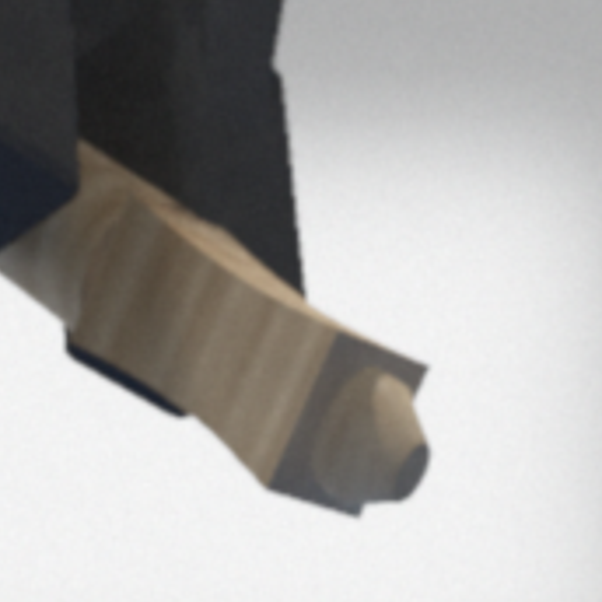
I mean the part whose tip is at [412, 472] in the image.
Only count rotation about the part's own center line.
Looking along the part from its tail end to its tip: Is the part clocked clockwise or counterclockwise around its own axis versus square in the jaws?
clockwise
